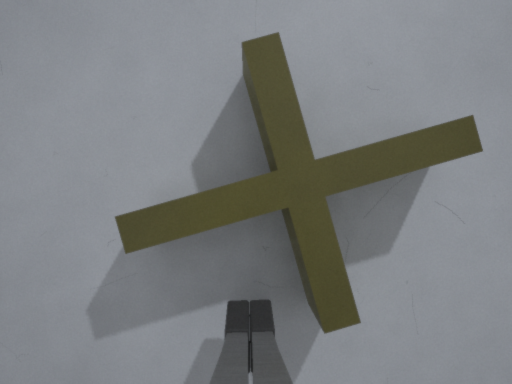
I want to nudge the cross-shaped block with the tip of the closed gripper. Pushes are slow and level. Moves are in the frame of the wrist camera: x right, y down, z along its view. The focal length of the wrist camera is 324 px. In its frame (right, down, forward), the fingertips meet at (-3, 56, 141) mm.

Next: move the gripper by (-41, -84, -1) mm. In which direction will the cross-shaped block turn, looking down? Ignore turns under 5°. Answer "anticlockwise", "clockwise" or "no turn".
clockwise

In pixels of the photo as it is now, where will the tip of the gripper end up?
(154, 126)

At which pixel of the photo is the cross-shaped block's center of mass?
(295, 184)

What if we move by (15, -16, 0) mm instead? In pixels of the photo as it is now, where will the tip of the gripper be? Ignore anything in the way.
(285, 284)

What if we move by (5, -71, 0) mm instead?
(261, 157)

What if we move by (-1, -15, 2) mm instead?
(248, 283)
